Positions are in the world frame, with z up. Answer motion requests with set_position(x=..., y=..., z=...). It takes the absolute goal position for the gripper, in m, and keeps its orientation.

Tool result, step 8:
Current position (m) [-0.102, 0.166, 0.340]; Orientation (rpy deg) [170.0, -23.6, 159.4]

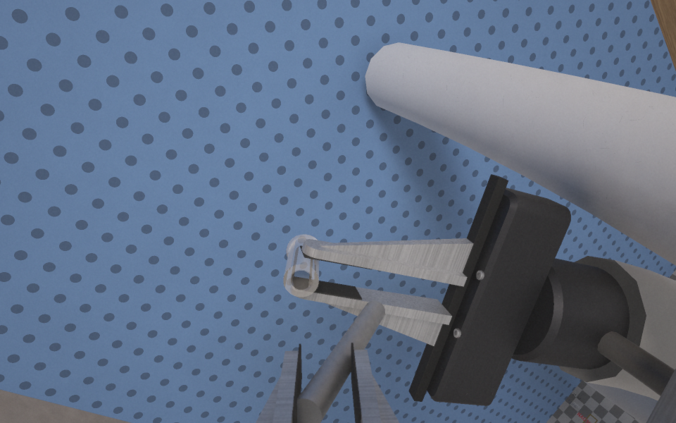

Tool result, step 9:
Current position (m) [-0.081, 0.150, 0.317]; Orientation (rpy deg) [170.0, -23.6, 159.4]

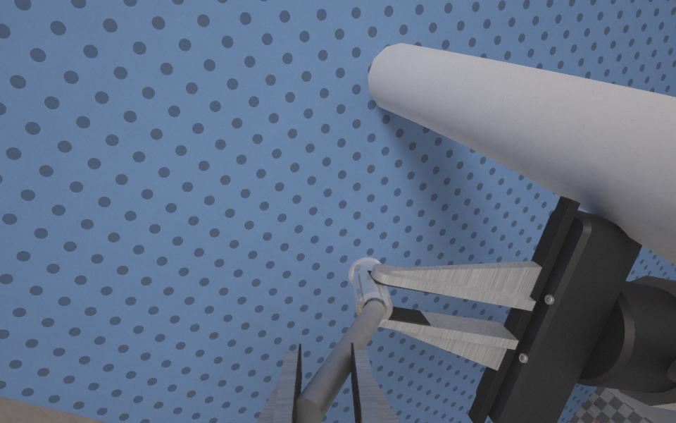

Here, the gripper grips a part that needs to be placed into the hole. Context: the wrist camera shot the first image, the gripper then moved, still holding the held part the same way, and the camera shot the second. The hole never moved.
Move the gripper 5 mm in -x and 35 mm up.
set_position(x=-0.086, y=0.150, z=0.352)
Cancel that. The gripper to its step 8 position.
set_position(x=-0.102, y=0.166, z=0.340)
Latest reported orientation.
[170.0, -23.6, 159.4]
